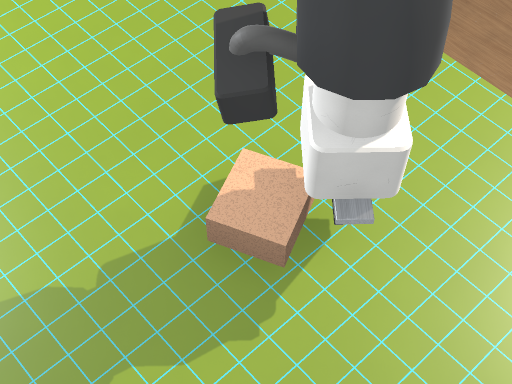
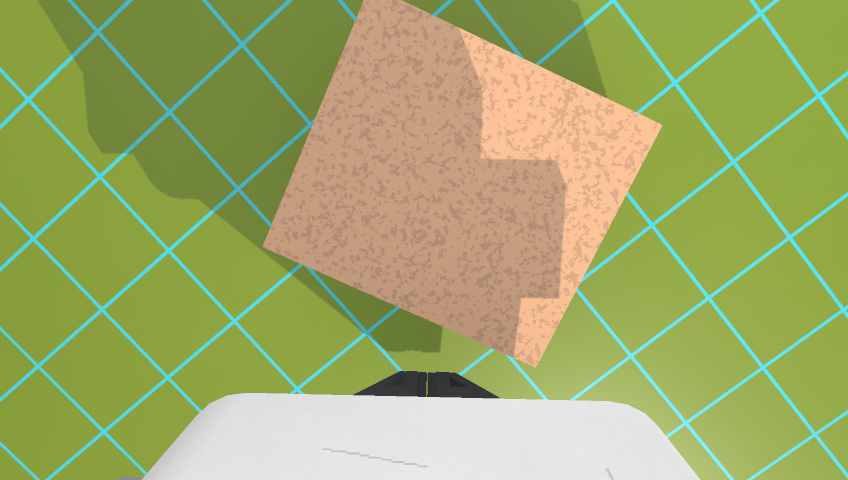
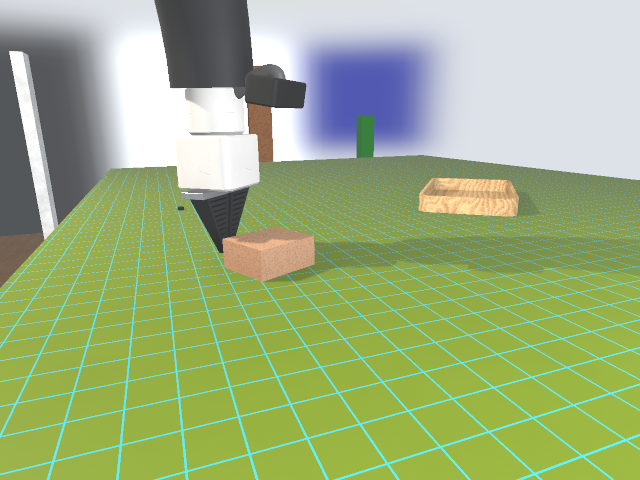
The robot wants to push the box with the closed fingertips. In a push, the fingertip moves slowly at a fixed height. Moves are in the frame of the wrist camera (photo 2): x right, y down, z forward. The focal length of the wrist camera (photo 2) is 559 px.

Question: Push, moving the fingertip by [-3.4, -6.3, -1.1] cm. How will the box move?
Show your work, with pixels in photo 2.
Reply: The push goes from [427, 382] to [287, 134].
In photo 2, it goes mostly up.
The center of mass is at [454, 182].
The push's line passes left of the center of mass.
Pushing up, left of the center of mass, turns it clockwise.
Answer: It slides, and turns clockwise by about 25° (seen from above).

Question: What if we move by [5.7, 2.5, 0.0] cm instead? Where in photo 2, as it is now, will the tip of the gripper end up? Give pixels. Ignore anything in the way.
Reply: [643, 477]

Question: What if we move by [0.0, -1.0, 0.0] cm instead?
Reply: [427, 343]

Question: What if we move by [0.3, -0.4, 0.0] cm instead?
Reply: [437, 365]

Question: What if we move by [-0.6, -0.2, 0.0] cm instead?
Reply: [404, 375]
